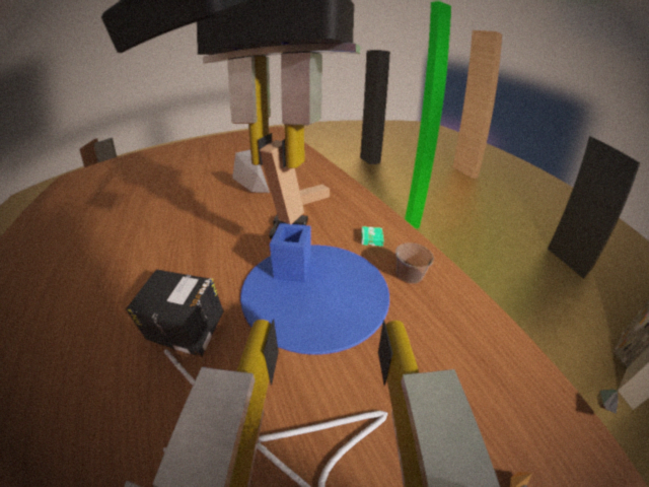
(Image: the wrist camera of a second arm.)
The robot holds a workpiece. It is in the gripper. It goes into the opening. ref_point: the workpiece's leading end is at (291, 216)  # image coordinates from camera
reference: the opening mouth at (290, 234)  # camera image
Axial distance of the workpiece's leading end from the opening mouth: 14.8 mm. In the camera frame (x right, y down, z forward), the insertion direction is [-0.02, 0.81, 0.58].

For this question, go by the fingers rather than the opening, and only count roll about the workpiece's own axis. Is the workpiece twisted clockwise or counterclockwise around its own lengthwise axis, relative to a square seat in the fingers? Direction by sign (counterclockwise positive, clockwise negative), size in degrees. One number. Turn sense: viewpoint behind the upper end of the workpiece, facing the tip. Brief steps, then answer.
Across its tip, its midline runs from (285, 222) to (297, 211)
Square in the fingers, that would run from (288, 222) to (295, 211)
So it's rolled about 18° clockwise
Final answer: -18
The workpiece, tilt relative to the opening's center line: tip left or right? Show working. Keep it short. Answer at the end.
Tip at (291, 216)
50 mm back along its center line: (279, 167)
If it were straight, that would be at (289, 162)
The difference has a component of 10.2 px left
At about 1.28 px/mm, that's 10.2 / 1.28 = 8.0 mm
Its upper end leans asin(8.0 / 50) = 9° that way, so its tip points right
Final answer: right
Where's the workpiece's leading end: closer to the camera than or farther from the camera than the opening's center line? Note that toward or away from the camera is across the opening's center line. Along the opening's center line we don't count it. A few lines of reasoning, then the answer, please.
Tip at (291, 216), opening at (290, 234)
Gap along the axis ≈ 14.8 mm
Pushed straight in, it lands at (292, 231)
Its miss has a component of 3.5 px farther from the camera
Scale that way ≈ 0.61 px/mm
Offset = 3.5 / 0.61 = 5.7 mm
Final answer: farther
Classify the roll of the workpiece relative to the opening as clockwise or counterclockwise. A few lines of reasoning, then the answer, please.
Across its tip, its midline runs from (285, 222) to (297, 211)
Matched to the opening, that would run from (289, 223) to (293, 210)
So it's rolled about 28° clockwise
Final answer: clockwise
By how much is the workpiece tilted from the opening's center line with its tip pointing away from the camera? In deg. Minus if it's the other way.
8
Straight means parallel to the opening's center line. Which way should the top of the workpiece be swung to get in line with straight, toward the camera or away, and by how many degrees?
Away from the camera, 8°
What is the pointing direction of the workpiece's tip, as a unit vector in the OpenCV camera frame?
[0.12, 0.71, 0.70]
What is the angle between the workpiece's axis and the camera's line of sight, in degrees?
53
